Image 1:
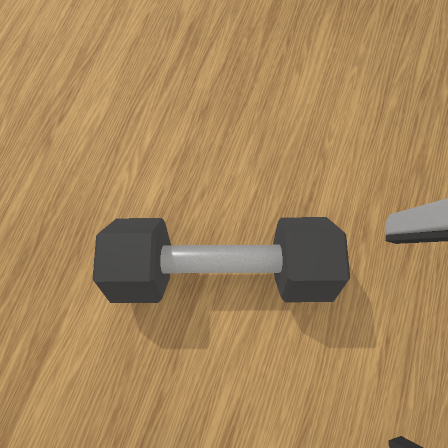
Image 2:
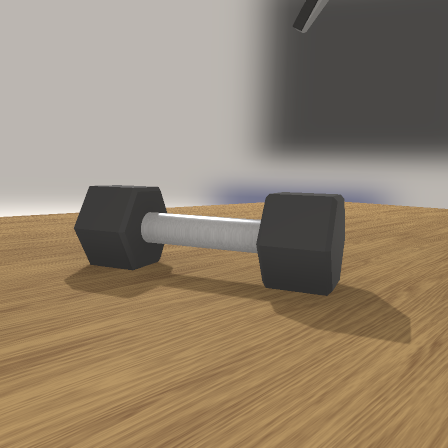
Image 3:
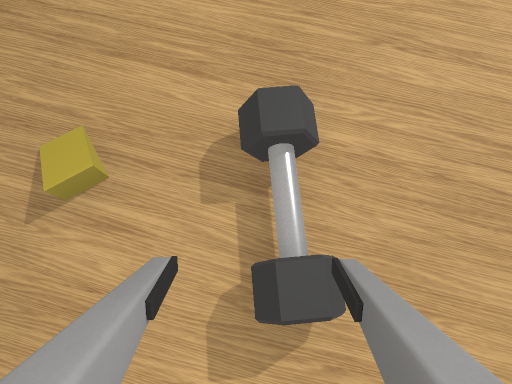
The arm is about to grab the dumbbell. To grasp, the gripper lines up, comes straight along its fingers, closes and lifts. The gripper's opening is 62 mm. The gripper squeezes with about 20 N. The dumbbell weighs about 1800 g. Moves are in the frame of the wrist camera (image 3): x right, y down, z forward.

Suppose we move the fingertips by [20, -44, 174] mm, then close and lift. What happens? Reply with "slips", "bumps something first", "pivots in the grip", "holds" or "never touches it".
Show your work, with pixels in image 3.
Open fingertips: [244, 176] and [309, 176]
Their height above the table: 16 mm
Way in: clear.
The fingers overlap it by 34 mm from their tips.
Width at the pads: 24 mm
Once gripped, the pads press on it about 10° from head-on.
Weight: about 1800 g
Center of mass: [287, 201]
That's more twist than the pads can resist.
Answer: pivots in the grip
